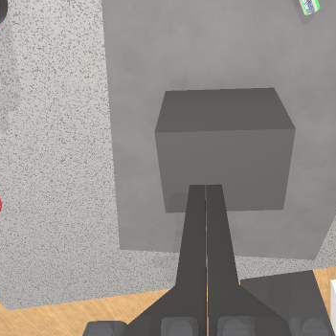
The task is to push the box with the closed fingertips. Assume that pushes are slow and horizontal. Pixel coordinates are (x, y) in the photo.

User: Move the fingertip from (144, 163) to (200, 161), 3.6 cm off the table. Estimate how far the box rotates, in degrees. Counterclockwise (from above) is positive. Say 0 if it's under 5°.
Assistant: 14
